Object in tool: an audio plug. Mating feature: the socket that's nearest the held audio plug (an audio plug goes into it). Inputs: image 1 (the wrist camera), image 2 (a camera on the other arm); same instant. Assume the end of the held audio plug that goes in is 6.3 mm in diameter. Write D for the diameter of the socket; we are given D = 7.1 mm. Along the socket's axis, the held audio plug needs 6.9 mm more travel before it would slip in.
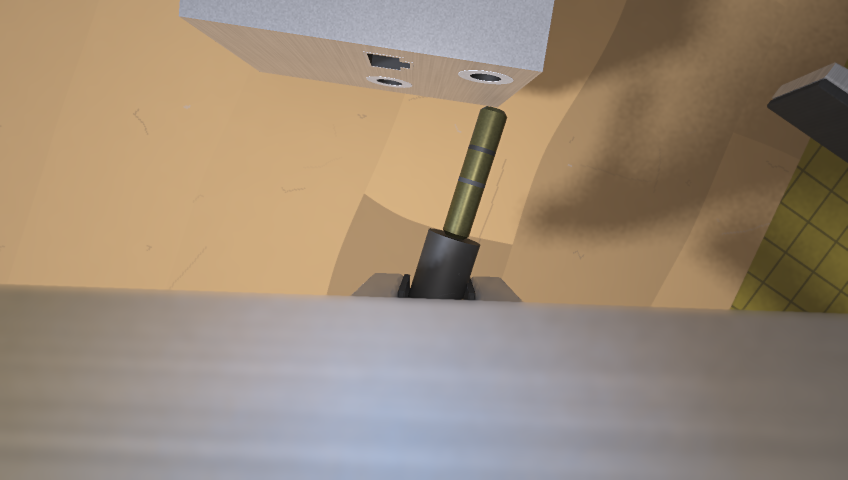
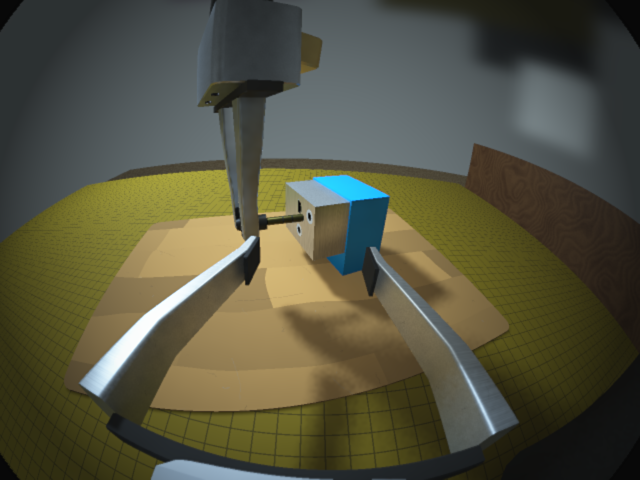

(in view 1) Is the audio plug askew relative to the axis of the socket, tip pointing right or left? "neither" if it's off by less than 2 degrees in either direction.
Right
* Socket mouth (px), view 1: (485, 77)
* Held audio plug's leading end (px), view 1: (495, 109)
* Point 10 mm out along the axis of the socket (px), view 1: (478, 122)
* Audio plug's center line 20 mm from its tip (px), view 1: (467, 195)
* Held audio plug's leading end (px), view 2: (303, 217)
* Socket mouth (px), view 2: (309, 216)
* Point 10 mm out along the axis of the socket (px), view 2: (298, 218)
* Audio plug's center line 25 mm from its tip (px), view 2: (272, 220)
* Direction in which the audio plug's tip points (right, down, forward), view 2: [0.96, -0.13, 0.25]
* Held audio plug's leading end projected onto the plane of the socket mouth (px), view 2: (311, 216)
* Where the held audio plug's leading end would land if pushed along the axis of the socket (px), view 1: (500, 77)
